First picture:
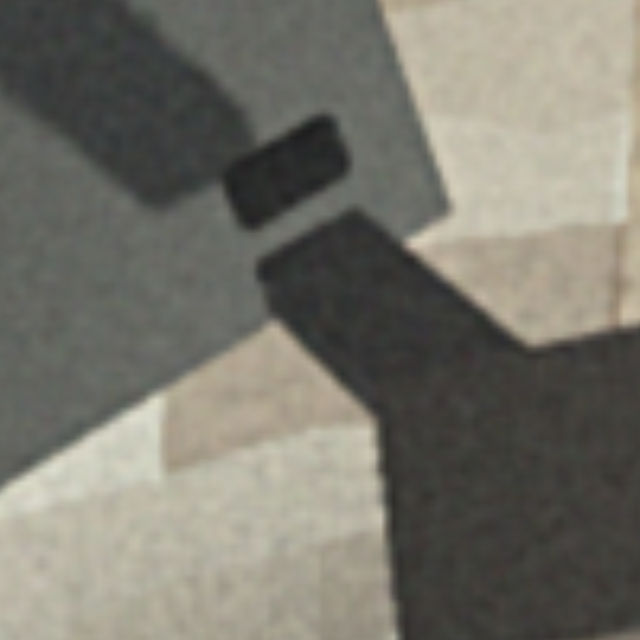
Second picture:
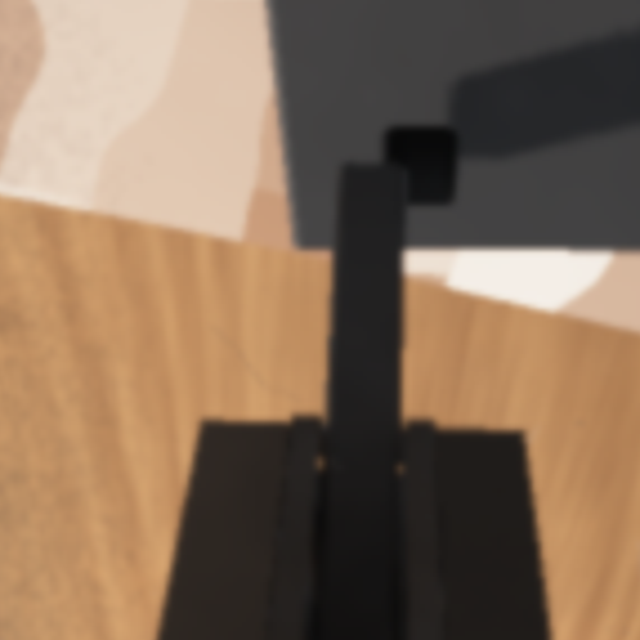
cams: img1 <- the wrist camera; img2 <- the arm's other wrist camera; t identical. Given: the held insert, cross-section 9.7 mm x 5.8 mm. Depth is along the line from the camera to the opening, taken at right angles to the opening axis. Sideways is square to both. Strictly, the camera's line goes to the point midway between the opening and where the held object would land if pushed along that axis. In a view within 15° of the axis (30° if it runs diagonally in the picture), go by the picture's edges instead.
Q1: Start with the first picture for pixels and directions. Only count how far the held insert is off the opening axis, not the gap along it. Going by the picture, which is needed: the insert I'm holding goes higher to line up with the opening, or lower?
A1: higher
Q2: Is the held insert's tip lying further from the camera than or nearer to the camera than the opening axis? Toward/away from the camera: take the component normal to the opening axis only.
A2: further
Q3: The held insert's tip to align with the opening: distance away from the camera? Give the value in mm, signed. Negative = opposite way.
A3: -3
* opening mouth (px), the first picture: (287, 172)
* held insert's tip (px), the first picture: (316, 262)
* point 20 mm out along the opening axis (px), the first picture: (418, 287)
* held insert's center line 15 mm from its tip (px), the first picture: (420, 355)
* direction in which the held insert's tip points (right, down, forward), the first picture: [-0.41, -0.28, 0.87]
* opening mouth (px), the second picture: (420, 166)
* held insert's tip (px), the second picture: (370, 201)
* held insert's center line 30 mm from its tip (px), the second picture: (360, 505)
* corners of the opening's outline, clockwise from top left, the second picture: (381, 125), (458, 125), (457, 206), (384, 206)
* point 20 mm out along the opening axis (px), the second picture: (417, 346)
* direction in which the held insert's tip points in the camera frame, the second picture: [0.03, -0.89, 0.45]
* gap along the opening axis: 6 mm
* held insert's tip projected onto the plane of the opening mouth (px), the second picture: (373, 149)
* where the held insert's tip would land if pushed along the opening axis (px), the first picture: (280, 227)
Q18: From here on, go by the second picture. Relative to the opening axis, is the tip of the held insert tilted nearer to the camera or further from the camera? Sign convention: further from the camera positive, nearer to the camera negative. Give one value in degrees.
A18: -0.6
